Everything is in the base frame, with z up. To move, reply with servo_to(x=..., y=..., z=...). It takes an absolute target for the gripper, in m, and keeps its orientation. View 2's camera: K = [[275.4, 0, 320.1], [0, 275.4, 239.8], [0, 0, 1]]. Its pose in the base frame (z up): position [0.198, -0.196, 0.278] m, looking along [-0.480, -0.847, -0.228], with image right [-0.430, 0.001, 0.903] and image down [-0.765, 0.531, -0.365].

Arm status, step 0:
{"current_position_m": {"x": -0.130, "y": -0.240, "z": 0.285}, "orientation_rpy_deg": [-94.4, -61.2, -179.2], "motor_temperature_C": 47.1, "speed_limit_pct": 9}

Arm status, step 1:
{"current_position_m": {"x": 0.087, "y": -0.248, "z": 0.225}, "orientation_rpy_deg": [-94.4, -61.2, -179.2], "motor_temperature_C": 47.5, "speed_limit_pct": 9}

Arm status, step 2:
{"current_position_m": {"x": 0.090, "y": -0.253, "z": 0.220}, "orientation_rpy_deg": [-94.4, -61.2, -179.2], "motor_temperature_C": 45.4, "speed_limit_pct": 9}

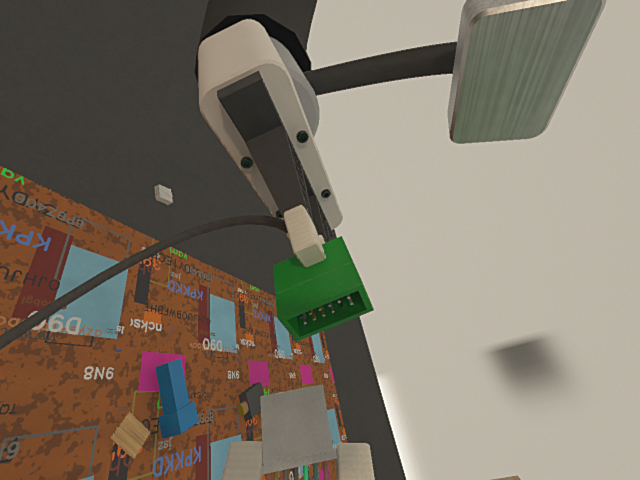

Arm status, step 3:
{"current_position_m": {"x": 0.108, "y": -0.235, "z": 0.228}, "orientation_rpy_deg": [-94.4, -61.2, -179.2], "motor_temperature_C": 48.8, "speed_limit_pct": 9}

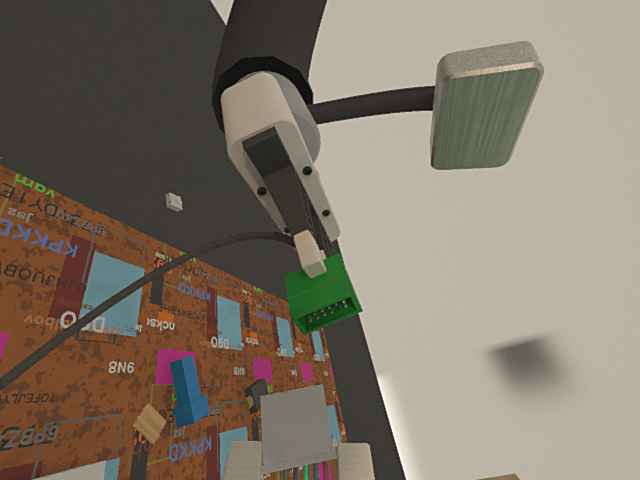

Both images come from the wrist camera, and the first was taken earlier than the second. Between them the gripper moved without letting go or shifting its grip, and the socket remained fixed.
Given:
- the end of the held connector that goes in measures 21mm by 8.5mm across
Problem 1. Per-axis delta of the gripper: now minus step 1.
{"x": 0.021, "y": 0.013, "z": 0.003}
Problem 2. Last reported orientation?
[-94.4, -61.2, -179.2]
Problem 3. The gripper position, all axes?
{"x": 0.108, "y": -0.235, "z": 0.228}
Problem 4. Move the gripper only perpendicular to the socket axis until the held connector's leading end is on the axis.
servo_to(x=0.114, y=-0.237, z=0.248)
